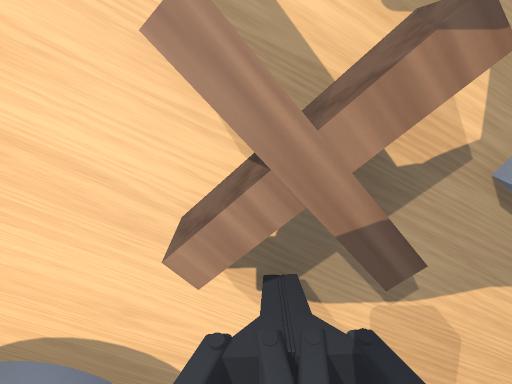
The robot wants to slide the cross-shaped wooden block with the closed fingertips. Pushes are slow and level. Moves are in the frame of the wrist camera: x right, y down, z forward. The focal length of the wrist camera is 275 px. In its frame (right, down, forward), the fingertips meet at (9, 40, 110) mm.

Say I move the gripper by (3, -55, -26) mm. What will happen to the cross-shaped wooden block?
It slides along with almost no turn.

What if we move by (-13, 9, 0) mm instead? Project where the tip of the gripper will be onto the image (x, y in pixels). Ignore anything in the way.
(246, 315)

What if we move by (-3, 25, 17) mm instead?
(270, 333)

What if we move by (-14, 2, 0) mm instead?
(245, 297)

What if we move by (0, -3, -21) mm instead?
(285, 306)
